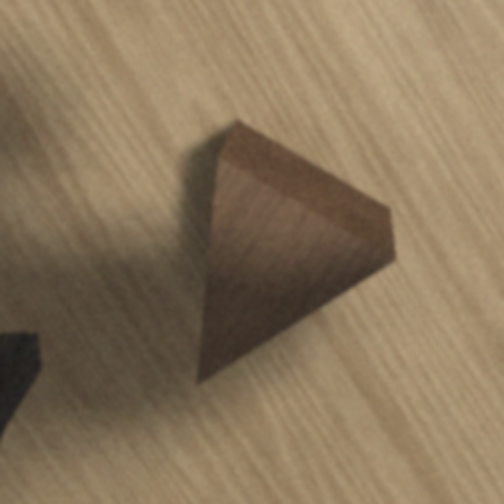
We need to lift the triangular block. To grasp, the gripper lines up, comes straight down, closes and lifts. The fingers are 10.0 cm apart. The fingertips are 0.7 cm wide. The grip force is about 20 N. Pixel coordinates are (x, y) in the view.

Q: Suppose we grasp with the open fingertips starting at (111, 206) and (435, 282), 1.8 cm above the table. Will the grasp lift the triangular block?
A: Yes.
